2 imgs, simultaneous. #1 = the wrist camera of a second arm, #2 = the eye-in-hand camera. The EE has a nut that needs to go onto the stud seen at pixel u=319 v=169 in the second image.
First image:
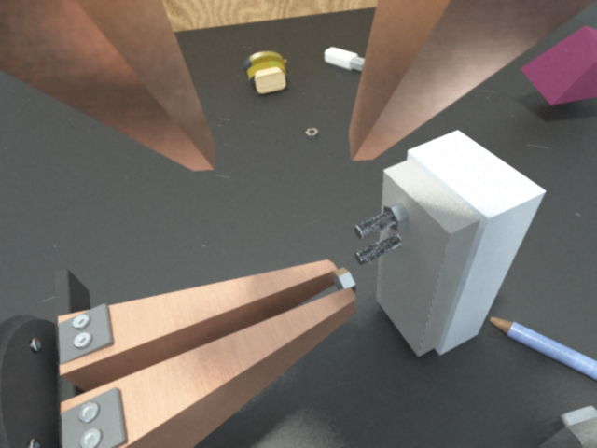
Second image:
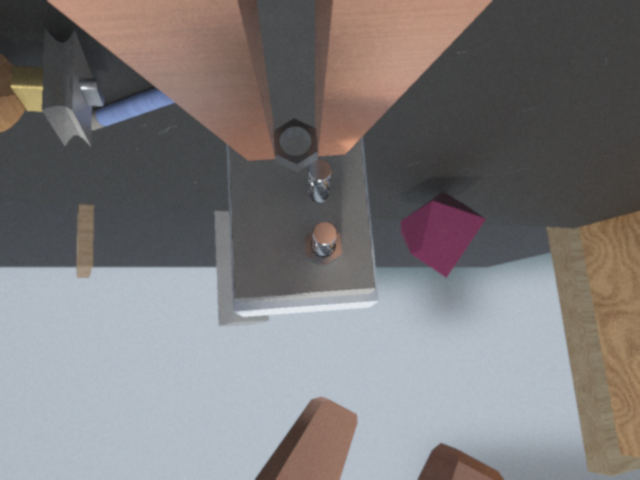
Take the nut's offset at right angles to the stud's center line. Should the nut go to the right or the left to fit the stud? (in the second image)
It should go to the right.

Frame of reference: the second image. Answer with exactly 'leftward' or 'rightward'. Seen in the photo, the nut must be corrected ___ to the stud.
rightward

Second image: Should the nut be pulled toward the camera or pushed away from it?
pulled

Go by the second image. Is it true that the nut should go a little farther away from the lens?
No

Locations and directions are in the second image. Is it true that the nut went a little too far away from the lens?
Yes
